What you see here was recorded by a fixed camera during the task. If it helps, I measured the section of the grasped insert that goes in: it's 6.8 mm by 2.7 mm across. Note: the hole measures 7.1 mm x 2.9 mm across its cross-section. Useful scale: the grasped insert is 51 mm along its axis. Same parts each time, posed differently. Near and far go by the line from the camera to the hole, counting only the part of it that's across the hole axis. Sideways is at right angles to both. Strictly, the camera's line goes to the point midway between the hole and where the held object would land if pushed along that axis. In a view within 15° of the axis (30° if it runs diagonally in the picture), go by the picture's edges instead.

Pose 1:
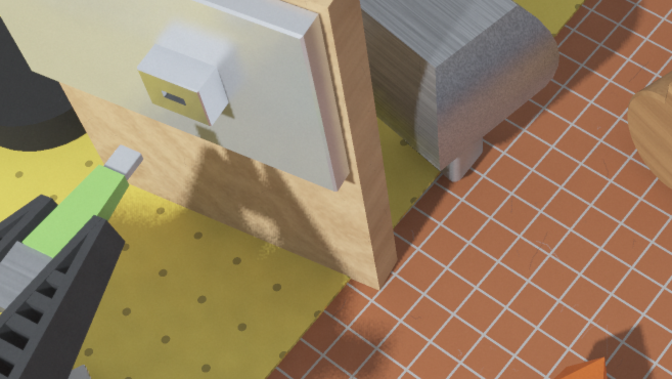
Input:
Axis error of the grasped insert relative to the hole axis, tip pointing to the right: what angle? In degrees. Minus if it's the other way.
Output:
1
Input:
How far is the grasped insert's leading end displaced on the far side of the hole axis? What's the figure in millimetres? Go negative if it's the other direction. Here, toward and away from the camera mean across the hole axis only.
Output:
6.2
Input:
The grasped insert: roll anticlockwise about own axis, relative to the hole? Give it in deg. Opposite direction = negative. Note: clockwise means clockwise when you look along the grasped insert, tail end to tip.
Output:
0
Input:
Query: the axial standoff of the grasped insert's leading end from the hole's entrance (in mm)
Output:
16.3

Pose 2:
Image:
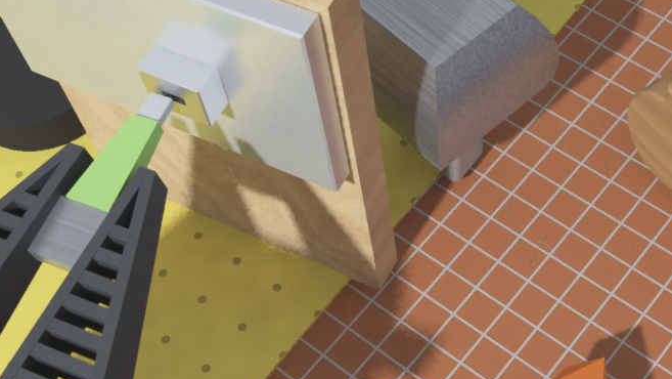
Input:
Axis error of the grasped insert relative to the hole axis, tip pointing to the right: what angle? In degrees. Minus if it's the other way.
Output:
-5
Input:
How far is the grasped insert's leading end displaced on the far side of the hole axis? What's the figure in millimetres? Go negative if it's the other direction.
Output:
2.2
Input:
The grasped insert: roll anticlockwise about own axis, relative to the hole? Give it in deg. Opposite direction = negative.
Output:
3
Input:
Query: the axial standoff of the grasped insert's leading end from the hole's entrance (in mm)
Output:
0.8

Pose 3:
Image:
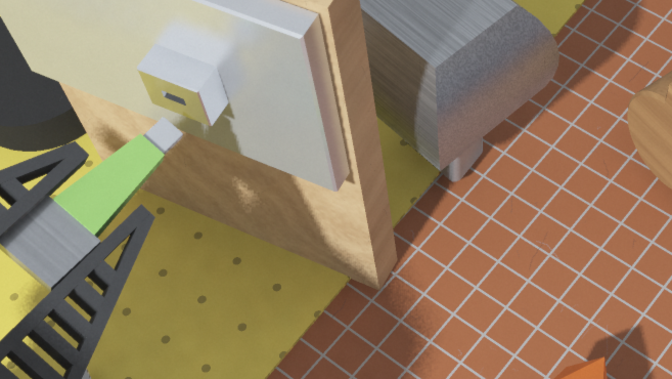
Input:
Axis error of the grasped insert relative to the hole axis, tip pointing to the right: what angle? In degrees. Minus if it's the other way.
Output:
9
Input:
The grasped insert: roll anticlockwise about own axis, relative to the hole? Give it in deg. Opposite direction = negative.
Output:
-25
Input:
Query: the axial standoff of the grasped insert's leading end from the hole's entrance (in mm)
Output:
7.1

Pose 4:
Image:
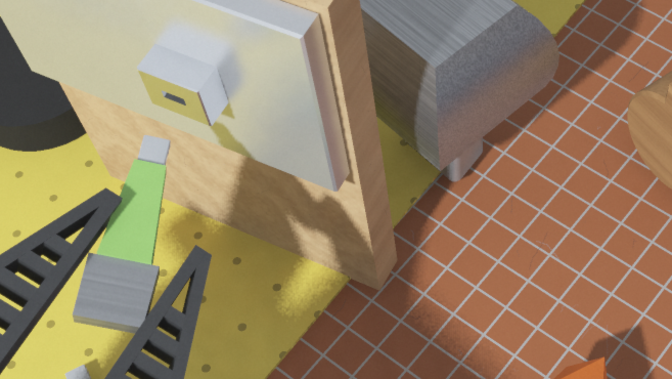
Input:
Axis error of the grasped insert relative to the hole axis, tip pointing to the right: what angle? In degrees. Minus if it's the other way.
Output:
-18
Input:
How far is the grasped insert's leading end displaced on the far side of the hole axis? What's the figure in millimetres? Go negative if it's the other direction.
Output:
2.6
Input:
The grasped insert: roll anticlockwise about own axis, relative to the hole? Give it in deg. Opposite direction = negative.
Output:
-17
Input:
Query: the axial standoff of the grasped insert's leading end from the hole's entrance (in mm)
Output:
11.1

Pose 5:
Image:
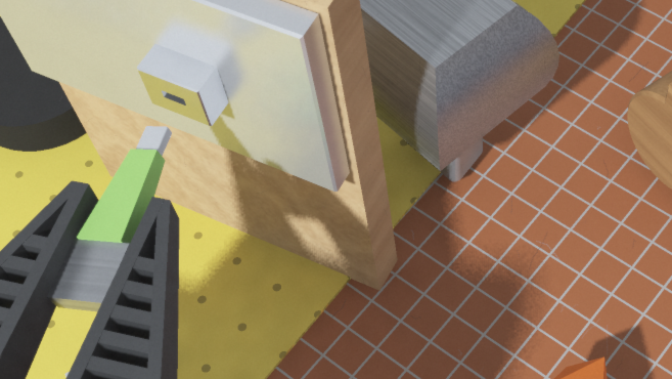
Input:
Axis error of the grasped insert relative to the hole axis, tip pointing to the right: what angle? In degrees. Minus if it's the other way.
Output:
-10
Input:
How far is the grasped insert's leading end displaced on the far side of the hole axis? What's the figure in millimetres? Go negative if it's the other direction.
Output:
1.0
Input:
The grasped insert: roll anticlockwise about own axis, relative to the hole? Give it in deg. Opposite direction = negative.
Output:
14
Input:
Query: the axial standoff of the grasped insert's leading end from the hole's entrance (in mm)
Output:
9.1

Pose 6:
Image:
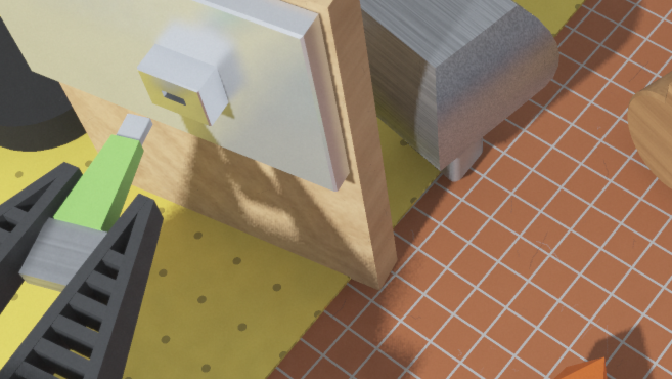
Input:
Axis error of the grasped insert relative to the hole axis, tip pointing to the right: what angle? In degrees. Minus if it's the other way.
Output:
-8
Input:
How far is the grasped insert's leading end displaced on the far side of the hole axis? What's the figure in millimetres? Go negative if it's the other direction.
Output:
9.8
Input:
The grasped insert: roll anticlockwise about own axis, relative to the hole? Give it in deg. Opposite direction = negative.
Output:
0
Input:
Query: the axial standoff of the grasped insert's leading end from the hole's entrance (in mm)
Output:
6.0

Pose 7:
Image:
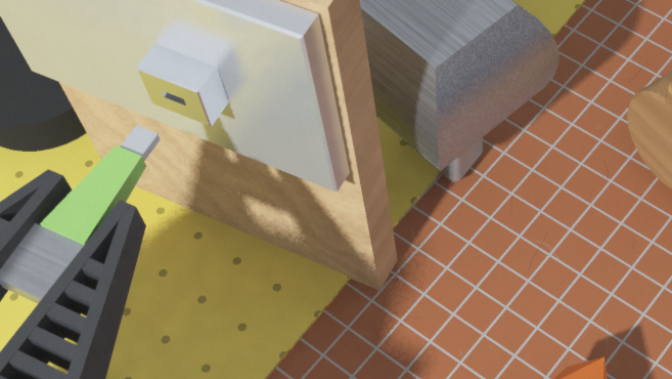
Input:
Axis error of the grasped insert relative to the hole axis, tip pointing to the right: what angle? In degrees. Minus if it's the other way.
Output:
0
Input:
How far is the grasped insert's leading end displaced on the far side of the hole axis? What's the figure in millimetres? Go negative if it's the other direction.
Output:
0.0
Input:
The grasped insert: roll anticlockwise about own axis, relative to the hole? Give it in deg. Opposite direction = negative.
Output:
0
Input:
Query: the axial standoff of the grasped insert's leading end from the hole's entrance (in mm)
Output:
11.9

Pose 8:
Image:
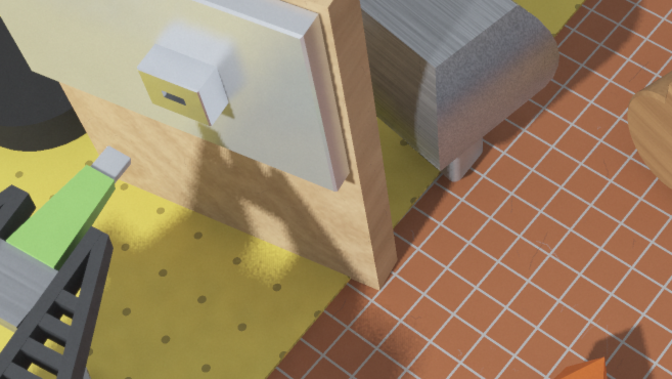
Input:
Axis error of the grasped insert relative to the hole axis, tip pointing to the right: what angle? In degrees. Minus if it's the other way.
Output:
2
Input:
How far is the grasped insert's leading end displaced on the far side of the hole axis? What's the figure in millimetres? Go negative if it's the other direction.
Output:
1.6
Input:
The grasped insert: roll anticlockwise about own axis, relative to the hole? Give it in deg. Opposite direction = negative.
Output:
-14
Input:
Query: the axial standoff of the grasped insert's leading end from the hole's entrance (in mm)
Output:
20.7
